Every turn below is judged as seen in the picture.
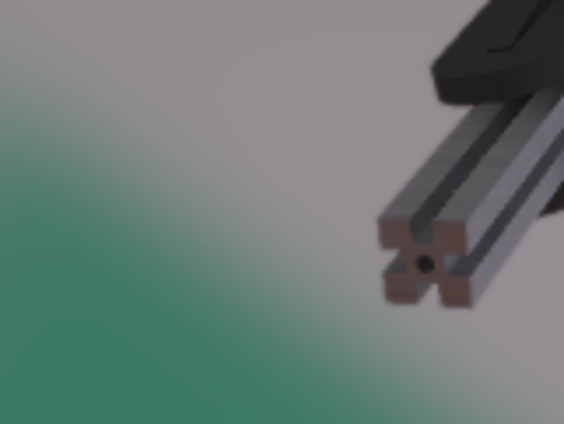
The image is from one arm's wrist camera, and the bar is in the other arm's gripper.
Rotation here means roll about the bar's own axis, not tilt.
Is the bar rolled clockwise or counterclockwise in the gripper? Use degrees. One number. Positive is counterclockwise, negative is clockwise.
-10.3
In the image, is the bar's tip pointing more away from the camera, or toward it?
Toward
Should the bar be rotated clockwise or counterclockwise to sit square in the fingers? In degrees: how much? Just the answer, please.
10.3 deg counterclockwise
